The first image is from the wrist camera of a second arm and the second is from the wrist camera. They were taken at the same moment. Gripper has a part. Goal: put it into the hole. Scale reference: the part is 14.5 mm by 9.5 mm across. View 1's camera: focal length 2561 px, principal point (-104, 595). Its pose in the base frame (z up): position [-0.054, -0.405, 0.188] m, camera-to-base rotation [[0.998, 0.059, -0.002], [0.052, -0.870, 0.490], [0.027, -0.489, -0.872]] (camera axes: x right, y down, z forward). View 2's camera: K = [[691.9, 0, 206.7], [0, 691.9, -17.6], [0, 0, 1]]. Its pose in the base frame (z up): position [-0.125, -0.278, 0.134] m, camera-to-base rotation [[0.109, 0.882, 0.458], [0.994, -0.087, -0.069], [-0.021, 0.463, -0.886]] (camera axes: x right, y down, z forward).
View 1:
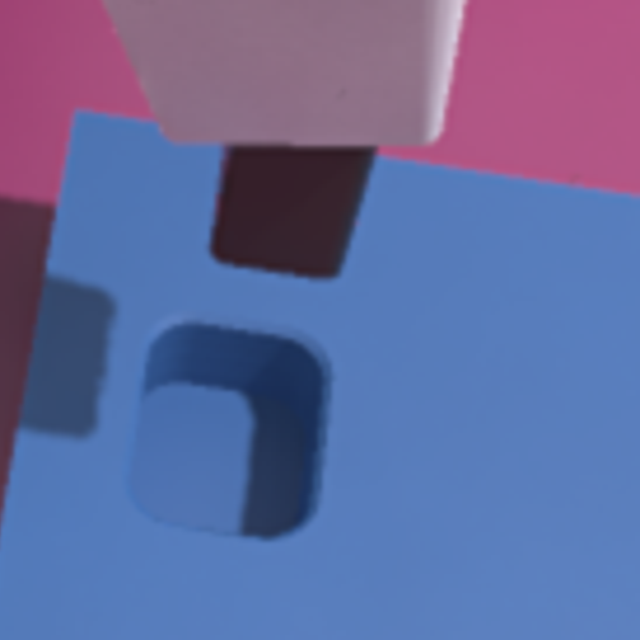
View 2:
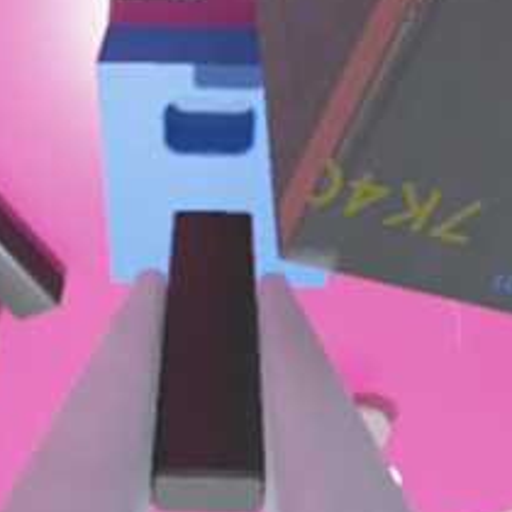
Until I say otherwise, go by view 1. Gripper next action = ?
It's lined up and straight, so push it straight in.

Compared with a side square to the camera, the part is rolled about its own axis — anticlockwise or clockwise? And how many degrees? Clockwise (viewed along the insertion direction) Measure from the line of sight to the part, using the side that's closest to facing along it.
6° anticlockwise
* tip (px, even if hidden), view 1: (282, 197)
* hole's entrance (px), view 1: (228, 423)
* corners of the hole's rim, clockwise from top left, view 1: (154, 310), (329, 338), (307, 541), (124, 511)
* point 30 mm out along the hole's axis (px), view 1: (288, 187)
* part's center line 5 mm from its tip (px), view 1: (294, 151)
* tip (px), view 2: (212, 226)
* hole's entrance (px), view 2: (209, 128)
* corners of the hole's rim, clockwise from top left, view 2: (163, 100), (255, 102), (253, 155), (165, 153)
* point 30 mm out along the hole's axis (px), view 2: (206, 237)
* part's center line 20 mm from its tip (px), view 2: (210, 325)
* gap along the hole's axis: 27.6 mm
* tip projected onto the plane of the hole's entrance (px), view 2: (214, 128)
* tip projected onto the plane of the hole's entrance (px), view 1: (228, 411)

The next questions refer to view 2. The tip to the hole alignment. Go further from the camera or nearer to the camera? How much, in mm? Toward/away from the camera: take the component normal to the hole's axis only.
0.2 mm further
